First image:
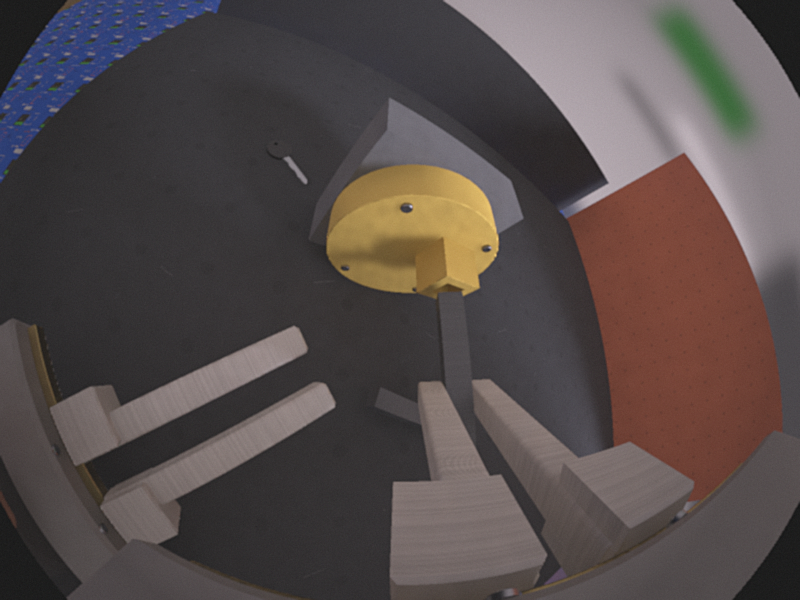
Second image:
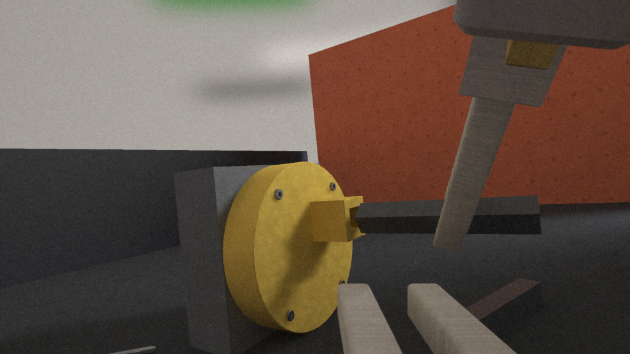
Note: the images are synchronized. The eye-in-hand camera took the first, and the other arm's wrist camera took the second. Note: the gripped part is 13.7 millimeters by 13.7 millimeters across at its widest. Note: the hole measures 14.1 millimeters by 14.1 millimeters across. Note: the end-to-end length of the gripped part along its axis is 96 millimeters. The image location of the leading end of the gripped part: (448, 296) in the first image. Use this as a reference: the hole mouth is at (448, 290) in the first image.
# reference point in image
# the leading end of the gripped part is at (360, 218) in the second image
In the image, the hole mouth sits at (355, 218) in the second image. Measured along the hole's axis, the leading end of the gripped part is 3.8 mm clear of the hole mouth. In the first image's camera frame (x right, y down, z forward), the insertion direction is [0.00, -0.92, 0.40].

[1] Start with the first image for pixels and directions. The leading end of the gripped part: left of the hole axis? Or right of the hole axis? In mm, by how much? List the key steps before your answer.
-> Tip at (448, 296), hole at (448, 290)
Gap along the axis ≈ 3.8 mm
Pushed straight in, it lands at (448, 290)
Its miss has a component of 0.1 px left
Scale that way ≈ 1.71 px/mm
Offset = 0.1 / 1.71 = 0.1 mm
=> Left, 0.1 mm
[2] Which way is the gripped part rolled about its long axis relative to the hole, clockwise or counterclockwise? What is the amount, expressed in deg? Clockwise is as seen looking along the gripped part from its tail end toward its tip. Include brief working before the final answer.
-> Across its tip, its midline runs from (436, 297) to (460, 296)
Matched to the hole, that would run from (439, 294) to (456, 299)
So it's rolled about 35° counterclockwise
=> Counterclockwise, 35 degrees
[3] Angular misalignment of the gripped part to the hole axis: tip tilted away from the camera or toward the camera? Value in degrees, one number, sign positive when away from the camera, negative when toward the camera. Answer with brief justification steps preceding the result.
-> If it were straight, the gripped part would be seen about 66° from end-on
It's seen about 68° from end-on
Its tail end leans 68 - 66 = 2° away from the camera, so its tip points toward the camera
=> -2
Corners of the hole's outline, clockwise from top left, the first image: (431, 292), (447, 283), (465, 289), (448, 297)
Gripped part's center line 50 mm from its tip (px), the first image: (456, 384)
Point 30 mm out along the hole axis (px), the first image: (451, 340)
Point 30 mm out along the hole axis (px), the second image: (400, 217)
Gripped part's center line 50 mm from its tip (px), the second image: (441, 216)
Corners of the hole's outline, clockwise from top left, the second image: (349, 208), (359, 205), (361, 227), (351, 230)
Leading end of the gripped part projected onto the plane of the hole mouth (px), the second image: (355, 218)
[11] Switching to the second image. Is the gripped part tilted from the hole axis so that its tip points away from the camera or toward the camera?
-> Toward
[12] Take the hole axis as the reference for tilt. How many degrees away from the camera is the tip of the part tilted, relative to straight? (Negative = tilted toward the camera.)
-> -2°
